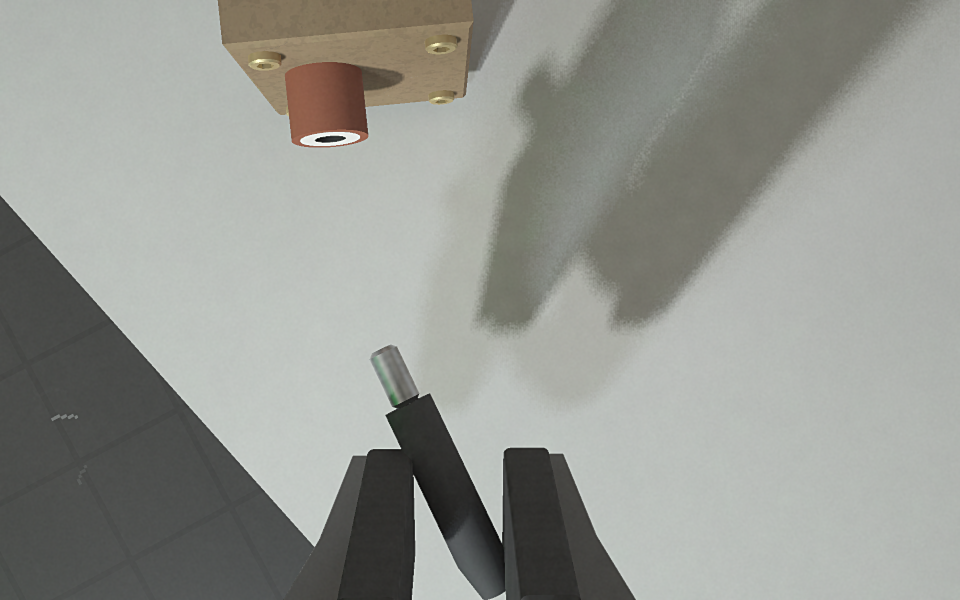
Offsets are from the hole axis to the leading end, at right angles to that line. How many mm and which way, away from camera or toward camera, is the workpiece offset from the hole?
2.2 mm toward the camera.
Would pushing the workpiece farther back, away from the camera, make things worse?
No
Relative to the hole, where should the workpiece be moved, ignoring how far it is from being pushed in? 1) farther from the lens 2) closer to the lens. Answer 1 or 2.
1
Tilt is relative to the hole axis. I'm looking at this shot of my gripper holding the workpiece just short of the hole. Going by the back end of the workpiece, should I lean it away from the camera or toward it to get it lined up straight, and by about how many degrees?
Away from the camera, 4°
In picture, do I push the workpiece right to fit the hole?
No
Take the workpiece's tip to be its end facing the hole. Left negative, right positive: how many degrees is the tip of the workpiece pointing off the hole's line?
-19°
